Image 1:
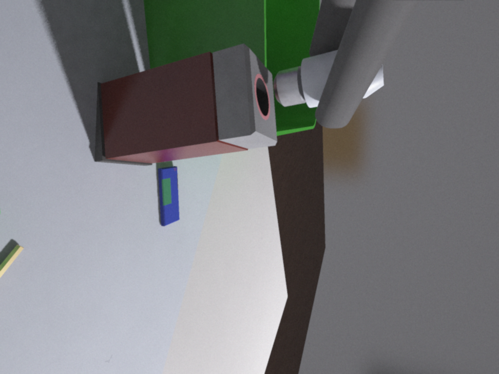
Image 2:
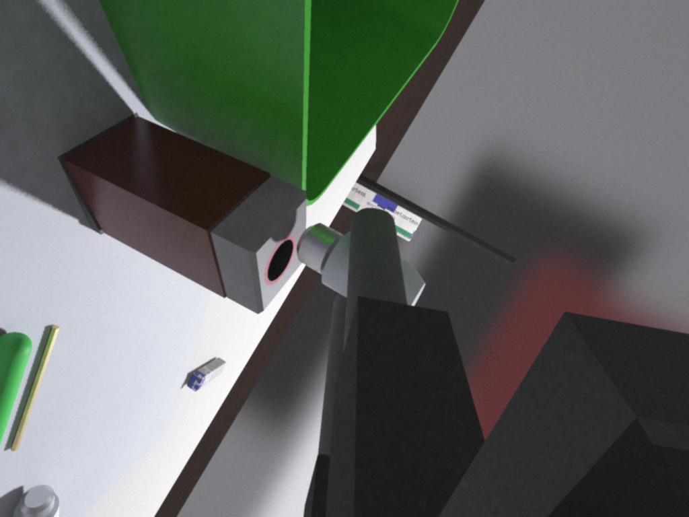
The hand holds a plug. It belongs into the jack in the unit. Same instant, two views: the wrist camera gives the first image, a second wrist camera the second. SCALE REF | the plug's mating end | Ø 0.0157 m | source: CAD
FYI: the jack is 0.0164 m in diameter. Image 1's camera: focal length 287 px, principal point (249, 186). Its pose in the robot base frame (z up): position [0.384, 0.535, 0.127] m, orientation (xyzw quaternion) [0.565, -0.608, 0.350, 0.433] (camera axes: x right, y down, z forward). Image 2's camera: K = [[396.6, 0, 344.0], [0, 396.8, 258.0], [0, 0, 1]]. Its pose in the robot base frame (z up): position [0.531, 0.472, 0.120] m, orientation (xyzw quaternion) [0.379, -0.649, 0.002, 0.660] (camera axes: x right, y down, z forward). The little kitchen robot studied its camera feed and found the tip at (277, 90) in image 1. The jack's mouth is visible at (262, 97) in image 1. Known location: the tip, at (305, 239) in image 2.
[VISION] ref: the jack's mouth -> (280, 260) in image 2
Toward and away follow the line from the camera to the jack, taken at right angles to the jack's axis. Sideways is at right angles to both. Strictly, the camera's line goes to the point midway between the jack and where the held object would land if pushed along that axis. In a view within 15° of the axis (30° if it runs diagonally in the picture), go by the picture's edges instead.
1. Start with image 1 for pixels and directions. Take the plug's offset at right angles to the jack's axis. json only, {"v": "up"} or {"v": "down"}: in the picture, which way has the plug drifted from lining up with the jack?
{"v": "up"}

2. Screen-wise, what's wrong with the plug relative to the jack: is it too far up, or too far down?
It's too far up on the screen.

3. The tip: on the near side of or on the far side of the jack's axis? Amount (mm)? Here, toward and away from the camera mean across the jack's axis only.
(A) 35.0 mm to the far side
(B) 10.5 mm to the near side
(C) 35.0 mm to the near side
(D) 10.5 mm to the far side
D

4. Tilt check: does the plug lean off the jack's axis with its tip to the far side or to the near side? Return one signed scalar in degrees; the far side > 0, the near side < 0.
4

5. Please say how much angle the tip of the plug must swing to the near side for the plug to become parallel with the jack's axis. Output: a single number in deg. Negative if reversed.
4
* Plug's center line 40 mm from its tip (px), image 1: (371, 69)
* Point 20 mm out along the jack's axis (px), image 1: (308, 87)
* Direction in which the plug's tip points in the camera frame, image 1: [-0.89, 0.05, 0.44]
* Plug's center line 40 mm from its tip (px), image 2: (404, 295)
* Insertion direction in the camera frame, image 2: [-0.88, -0.41, 0.24]
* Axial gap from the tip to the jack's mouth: 4.5 mm
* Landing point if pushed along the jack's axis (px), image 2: (294, 234)
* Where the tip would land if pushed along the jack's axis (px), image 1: (268, 92)

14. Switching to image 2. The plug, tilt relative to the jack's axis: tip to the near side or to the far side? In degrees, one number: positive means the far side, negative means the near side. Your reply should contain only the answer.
1
